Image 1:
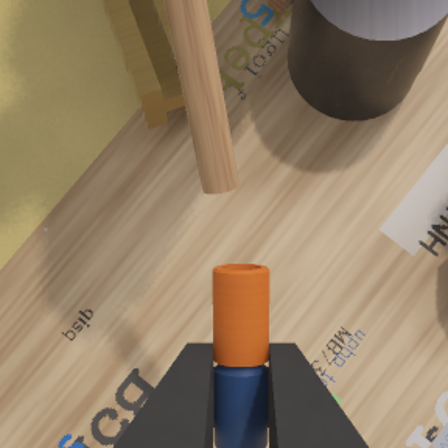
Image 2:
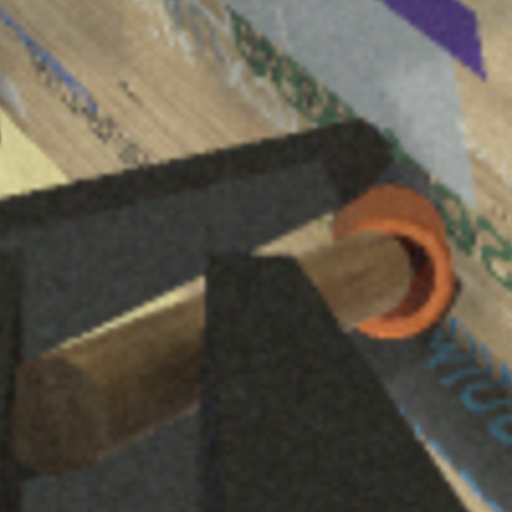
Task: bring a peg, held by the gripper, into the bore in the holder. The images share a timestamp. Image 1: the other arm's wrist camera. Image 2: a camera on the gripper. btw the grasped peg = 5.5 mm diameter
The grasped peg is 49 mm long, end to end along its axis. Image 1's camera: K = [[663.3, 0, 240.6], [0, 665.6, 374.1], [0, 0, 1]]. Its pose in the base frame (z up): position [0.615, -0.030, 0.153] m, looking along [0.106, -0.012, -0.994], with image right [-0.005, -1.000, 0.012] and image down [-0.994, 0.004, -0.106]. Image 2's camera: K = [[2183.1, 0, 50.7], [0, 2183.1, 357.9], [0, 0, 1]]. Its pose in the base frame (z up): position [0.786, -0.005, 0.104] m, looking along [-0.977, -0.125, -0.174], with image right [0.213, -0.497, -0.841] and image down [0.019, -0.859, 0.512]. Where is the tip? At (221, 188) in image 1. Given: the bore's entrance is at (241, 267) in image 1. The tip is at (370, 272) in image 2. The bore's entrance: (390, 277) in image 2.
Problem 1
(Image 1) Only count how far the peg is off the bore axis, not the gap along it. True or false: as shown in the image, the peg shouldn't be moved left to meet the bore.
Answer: True
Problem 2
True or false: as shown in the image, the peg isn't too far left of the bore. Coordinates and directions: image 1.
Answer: False
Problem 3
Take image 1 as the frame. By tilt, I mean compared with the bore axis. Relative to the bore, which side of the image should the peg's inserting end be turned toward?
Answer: Left
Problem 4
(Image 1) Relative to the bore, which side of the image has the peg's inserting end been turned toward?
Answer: Right
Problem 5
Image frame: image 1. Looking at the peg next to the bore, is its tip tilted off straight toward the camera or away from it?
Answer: Its tip is tilted off away from the camera.
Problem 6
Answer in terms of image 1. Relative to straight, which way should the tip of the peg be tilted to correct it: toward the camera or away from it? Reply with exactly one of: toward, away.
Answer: toward
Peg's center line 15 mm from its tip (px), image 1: (200, 79)
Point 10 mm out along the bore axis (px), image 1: (241, 199)
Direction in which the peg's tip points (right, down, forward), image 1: [0.17, 0.84, 0.51]
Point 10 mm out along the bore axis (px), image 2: (393, 305)
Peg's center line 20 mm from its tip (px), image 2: (266, 318)
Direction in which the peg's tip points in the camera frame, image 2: [0.42, -0.17, 0.89]
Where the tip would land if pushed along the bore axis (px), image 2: (369, 241)
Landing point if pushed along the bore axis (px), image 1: (221, 267)
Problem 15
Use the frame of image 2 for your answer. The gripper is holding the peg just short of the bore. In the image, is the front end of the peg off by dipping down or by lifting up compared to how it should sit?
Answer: down
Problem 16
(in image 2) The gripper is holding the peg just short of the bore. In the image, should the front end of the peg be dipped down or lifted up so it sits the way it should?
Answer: up
